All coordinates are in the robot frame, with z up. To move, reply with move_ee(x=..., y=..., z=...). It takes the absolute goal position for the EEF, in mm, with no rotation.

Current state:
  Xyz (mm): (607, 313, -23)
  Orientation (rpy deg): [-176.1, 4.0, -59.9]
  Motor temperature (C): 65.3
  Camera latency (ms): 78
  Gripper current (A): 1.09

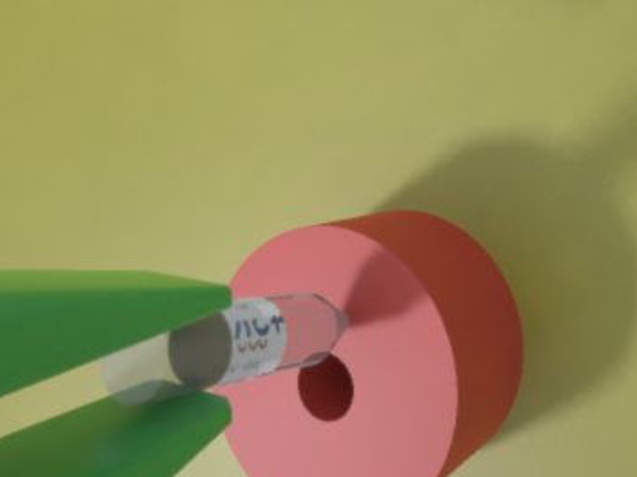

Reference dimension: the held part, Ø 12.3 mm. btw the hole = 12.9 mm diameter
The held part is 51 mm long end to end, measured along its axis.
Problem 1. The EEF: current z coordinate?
-23
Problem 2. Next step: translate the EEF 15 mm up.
move_ee(x=607, y=313, z=-8)
